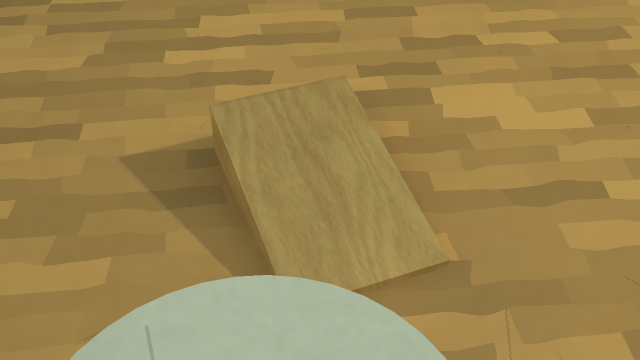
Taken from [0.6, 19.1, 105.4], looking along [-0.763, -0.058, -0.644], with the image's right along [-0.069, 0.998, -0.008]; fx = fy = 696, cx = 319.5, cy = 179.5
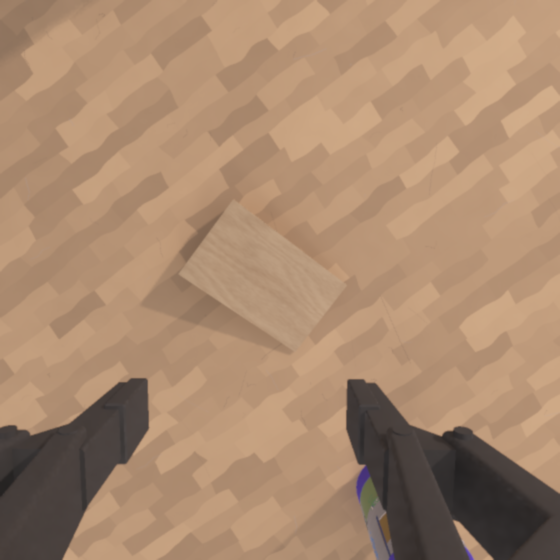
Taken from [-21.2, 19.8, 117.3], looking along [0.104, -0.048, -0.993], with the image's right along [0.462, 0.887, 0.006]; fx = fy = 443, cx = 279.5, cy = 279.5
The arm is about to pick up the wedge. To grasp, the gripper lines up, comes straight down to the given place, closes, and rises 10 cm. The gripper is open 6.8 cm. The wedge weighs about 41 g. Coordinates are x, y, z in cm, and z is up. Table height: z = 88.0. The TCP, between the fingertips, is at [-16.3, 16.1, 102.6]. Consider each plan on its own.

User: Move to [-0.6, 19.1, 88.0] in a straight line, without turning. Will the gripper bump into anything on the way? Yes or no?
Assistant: Yes

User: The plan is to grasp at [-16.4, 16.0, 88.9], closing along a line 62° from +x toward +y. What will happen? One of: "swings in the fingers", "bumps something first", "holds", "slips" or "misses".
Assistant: slips

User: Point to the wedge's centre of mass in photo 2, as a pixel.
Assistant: [251, 268]

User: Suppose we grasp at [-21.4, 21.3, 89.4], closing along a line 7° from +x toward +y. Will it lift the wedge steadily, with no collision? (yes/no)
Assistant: no

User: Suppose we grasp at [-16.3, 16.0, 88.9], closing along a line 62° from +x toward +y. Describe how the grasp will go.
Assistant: It slips out of the fingers as they lift.

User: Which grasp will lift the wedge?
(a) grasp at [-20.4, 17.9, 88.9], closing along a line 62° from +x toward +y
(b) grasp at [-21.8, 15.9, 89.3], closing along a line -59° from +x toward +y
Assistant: (b)
